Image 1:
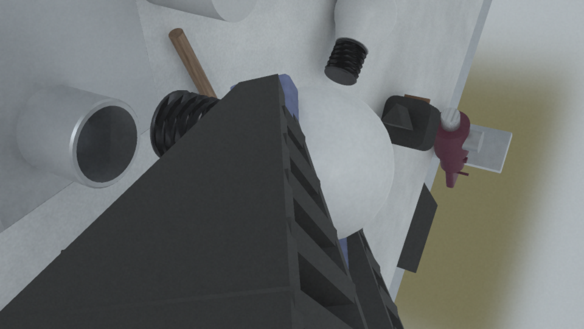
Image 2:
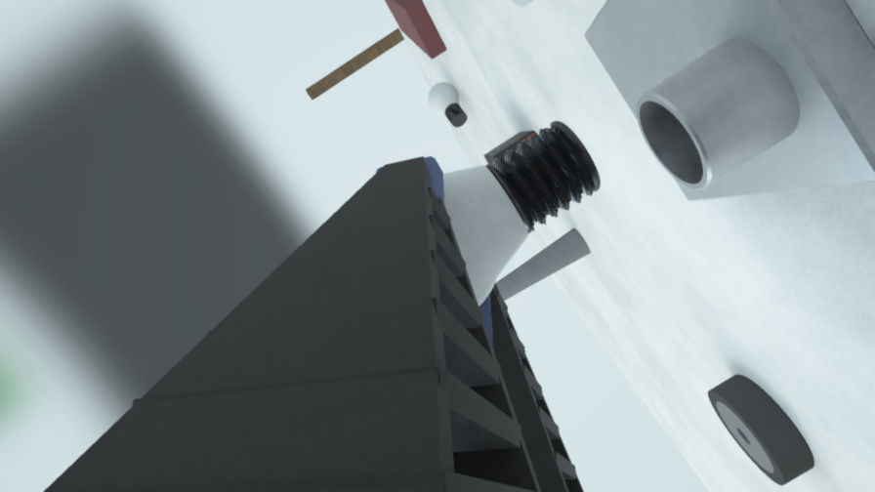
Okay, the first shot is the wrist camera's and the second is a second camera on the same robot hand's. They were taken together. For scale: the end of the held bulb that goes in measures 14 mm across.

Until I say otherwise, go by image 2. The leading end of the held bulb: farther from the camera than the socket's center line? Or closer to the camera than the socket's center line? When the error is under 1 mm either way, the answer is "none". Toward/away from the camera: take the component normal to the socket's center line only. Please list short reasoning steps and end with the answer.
Image 2: leading end at [577, 154], socket at [669, 143]
Image 1: leading end at [173, 125], socket at [108, 144]
Let g be the gap along the axis, d the offset away from image 2's camera, and s the offset downward in image 2
s ≈ -6.3 mm
In image 2 it looks 12.4 mm out along the axis: 0.93 g + 0.37 d + 0.01 s = 12.4
In image 1 it looks 9.9 mm out along the axis: 0.72 g - 0.5 d - 0.49 s = 9.9
Solving: g = 12.0 mm, d = 3.6 mm
=> Farther

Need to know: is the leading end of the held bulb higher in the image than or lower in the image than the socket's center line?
Higher

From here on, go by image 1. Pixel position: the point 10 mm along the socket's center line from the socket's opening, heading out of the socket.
[147, 156]

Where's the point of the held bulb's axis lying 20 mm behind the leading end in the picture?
[264, 150]

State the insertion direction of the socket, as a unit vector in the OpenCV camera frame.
[-0.86, -0.24, 0.44]

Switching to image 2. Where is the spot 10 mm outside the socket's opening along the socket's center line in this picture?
[614, 177]

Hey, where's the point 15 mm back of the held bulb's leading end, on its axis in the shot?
[500, 203]

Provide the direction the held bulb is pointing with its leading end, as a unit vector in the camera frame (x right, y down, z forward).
[0.84, -0.54, -0.05]

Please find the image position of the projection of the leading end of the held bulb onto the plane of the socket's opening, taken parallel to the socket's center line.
[640, 114]

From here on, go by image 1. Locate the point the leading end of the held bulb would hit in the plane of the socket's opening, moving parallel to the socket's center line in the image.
[126, 112]

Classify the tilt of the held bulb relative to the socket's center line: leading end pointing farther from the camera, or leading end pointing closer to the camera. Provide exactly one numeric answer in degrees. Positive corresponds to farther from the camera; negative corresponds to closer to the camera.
0
